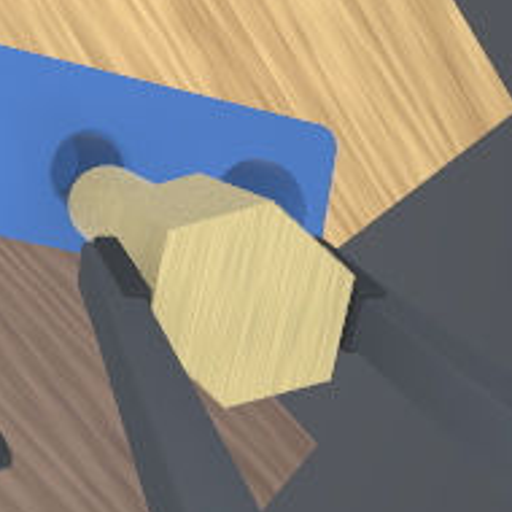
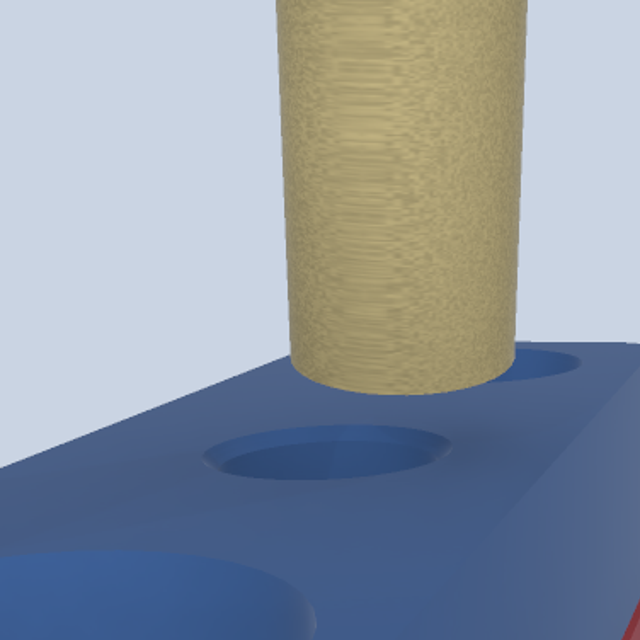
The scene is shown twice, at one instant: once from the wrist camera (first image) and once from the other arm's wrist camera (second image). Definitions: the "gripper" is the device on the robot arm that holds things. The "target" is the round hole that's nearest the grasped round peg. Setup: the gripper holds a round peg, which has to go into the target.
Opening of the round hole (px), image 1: x=91, y=172
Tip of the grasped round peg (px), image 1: x=108, y=205
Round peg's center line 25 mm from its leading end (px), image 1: x=134, y=223
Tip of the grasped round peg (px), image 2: x=402, y=354
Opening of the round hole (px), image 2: x=327, y=449
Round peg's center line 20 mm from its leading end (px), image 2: x=401, y=193
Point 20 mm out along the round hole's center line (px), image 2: x=319, y=292
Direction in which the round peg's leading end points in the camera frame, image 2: [0.02, 0.90, 0.43]
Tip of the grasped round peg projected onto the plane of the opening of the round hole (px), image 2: x=405, y=448
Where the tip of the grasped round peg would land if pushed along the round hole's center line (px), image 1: x=91, y=199
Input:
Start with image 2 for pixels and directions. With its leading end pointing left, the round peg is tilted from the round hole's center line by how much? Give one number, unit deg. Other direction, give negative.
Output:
1
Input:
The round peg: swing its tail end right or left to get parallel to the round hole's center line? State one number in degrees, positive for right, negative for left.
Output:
-1
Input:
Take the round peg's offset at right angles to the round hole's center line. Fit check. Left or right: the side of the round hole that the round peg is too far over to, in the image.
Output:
Right
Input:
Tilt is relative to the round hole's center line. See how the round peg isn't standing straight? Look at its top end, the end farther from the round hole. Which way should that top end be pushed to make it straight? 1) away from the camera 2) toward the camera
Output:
1
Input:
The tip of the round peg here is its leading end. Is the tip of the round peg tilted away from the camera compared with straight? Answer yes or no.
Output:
yes
